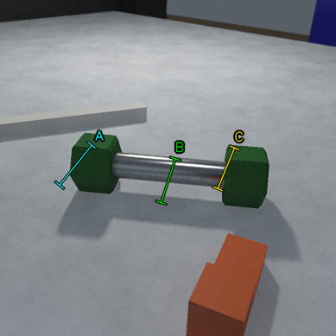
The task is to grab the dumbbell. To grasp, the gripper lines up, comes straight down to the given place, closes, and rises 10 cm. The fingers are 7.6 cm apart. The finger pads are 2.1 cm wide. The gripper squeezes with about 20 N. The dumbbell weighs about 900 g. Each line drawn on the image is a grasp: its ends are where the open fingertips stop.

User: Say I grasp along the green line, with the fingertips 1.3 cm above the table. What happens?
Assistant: It's held firmly, and lifts cleanly.
